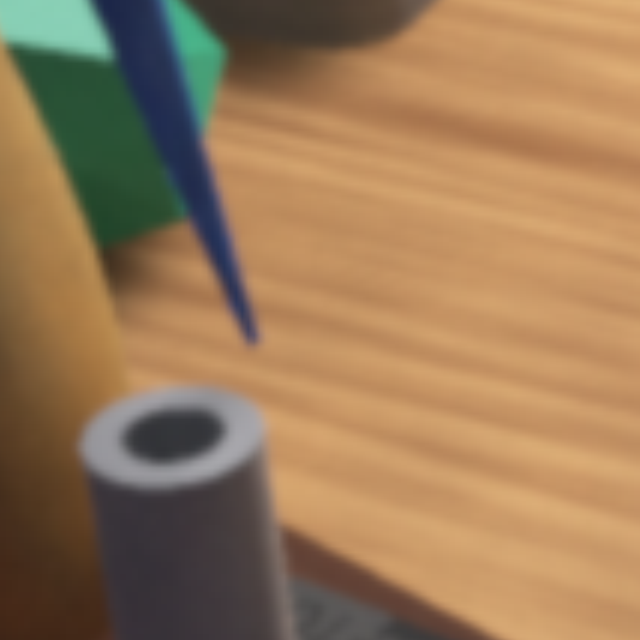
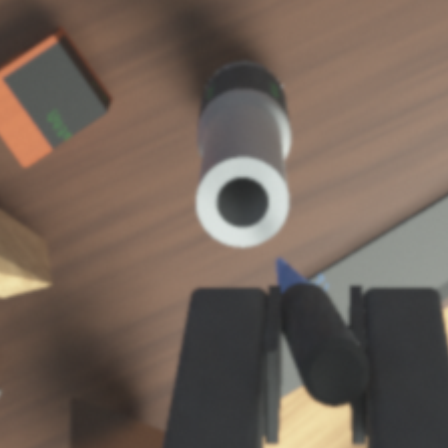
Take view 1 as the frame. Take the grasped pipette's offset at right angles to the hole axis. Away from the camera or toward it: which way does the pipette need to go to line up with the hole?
toward

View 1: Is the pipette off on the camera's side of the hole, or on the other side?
the other side

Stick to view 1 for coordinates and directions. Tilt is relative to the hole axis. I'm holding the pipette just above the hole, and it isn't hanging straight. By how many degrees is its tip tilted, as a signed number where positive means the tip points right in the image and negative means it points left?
10°

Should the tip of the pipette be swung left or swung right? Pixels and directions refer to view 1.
It should be swung left.

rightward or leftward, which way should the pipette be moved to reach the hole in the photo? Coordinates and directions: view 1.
leftward
